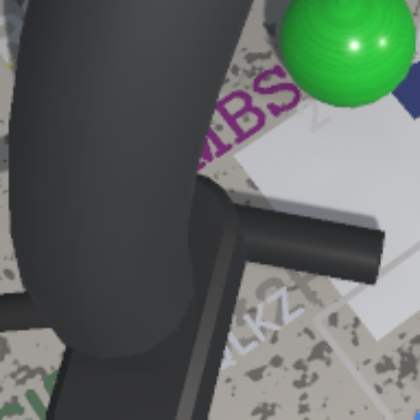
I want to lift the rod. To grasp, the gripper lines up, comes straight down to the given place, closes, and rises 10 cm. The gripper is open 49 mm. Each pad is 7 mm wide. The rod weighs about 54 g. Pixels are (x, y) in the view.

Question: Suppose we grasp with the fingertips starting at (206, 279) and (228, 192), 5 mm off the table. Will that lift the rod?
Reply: Yes.
